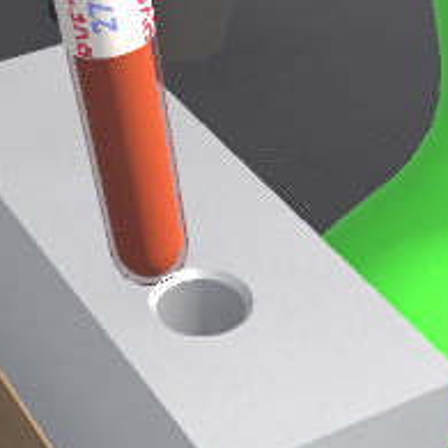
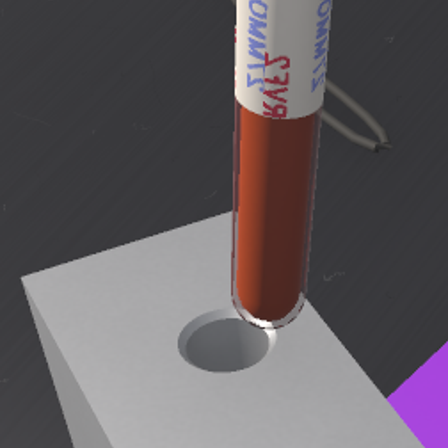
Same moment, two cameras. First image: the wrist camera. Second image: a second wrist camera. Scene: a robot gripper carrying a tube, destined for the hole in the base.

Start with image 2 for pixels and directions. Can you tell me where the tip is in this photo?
(266, 319)
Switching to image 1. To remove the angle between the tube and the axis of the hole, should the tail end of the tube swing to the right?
yes
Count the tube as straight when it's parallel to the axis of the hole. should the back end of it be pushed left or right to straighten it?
right
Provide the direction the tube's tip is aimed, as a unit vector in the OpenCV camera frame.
[0.15, 0.66, 0.74]
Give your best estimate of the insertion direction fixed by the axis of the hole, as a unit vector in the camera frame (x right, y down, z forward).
[0.02, 0.65, 0.76]
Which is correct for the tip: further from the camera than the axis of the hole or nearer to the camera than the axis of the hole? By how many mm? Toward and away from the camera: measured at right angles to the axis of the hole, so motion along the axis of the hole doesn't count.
0 mm
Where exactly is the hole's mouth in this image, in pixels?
(200, 301)
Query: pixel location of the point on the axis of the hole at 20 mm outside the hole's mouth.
(204, 136)
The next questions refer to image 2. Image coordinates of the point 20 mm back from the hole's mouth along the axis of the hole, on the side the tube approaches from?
(203, 183)
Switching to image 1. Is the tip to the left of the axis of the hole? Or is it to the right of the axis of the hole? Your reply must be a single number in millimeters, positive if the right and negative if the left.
-5
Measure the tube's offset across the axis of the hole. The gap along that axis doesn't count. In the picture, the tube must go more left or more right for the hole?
More right
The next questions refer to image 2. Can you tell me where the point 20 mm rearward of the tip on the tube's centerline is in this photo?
(275, 160)
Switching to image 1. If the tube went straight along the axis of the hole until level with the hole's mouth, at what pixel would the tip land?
(155, 299)
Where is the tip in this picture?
(154, 276)
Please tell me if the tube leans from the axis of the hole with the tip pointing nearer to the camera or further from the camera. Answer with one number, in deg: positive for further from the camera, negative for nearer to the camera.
-1
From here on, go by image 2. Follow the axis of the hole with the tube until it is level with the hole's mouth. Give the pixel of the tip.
(269, 341)
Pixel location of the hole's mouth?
(227, 339)
